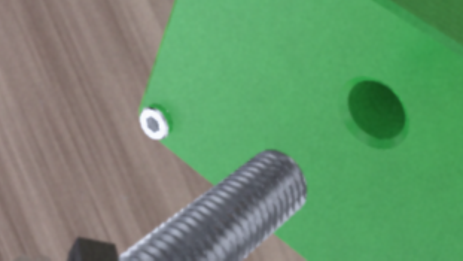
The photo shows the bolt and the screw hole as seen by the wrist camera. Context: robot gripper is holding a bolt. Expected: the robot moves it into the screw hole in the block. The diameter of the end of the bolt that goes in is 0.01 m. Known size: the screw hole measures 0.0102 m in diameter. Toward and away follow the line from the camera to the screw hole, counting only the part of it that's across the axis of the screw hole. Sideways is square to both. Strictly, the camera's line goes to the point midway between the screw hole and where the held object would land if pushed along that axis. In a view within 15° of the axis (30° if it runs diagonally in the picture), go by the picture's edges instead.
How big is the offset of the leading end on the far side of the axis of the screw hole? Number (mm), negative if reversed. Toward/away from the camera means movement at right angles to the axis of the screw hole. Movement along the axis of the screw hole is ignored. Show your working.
Leading end at (280, 179), screw hole at (372, 112)
Gap along the axis ≈ 22.1 mm
Pushed straight in, it lands at (349, 115)
Its miss has a component of 19.0 px to the far side
Scale that way ≈ 4.78 px/mm
Offset = 19.0 / 4.78 = 4.0 mm
Final answer: 4.0
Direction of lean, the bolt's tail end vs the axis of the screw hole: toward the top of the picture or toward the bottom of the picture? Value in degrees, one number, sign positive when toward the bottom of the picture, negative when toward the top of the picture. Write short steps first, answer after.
Leading end at (280, 179)
20 mm back along its center line: (202, 243)
If it were straight, that would be at (202, 251)
The difference has a component of 6.8 px toward the top of the picture
At about 7.98 px/mm, that's 6.8 / 7.98 = 0.9 mm
Its tail end leans asin(0.9 / 20) = 3° that way, so its leading end points toward the bottom of the picture
Final answer: -3
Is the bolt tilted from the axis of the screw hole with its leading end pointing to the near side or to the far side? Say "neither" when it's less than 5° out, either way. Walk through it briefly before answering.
If it were straight, the bolt would be seen about 44° from end-on
It's seen about 42° from end-on
Its tail end leans 44 - 42 = 2° to the near side, so its leading end points to the far side
Final answer: neither
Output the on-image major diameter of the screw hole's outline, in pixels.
67 px
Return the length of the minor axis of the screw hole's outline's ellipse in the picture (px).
49 px
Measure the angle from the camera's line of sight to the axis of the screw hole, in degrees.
38°
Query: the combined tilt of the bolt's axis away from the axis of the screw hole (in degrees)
4°
